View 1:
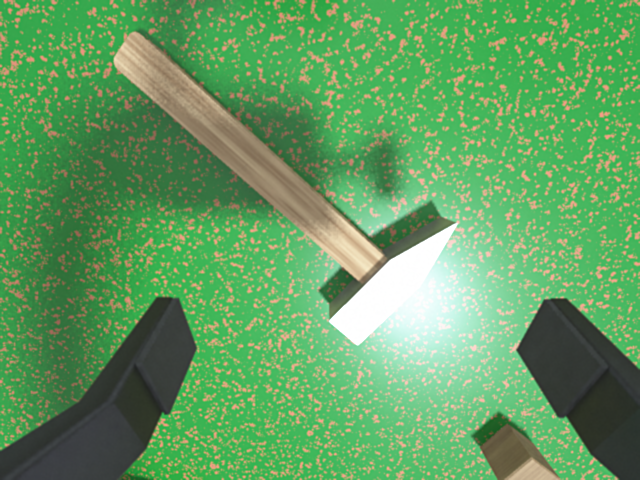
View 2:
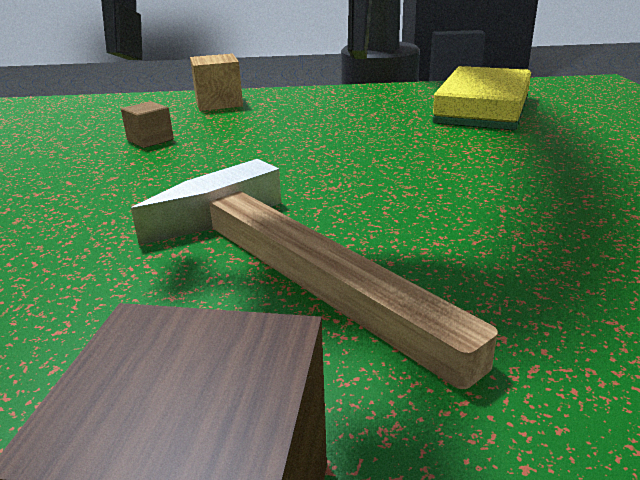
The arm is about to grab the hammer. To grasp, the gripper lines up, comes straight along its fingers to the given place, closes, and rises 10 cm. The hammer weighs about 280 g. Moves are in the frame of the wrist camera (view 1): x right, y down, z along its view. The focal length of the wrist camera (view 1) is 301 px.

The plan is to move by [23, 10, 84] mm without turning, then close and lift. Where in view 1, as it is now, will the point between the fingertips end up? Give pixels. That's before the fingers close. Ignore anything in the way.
[378, 300]

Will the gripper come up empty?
No
